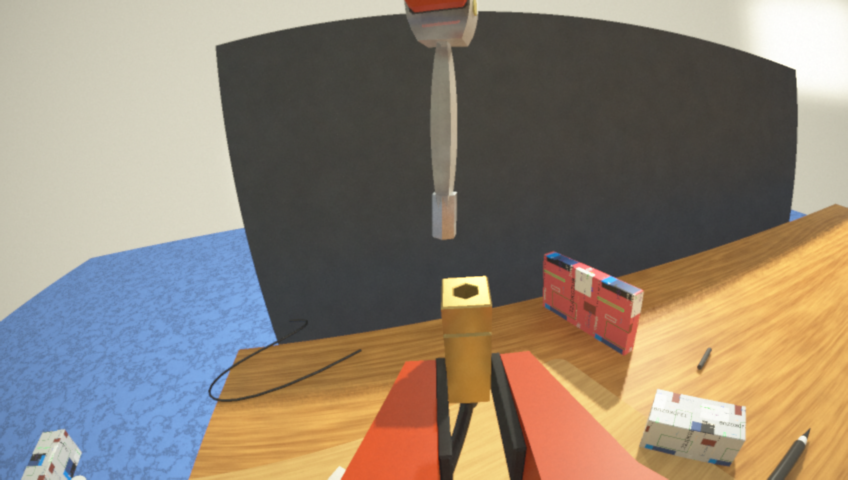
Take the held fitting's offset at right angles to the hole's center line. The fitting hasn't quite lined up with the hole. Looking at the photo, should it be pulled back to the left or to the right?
It should be pulled back to the right.
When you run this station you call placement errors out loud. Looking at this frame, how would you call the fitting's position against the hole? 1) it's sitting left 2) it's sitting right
1
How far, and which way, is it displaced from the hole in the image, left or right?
3.7 mm left
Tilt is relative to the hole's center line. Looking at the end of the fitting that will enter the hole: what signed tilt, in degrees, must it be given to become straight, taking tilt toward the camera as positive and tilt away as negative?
-6°
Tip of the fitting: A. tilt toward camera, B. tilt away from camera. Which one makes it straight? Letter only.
B
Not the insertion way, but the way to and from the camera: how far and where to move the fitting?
4.6 mm closer to the camera
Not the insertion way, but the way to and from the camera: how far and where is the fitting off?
4.6 mm too far from the camera
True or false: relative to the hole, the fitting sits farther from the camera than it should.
True
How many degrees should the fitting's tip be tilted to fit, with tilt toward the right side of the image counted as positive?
4°
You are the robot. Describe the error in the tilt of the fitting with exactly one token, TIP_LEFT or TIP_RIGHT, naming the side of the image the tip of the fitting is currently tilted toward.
TIP_LEFT
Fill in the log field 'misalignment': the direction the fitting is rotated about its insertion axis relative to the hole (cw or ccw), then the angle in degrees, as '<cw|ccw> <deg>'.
cw 10
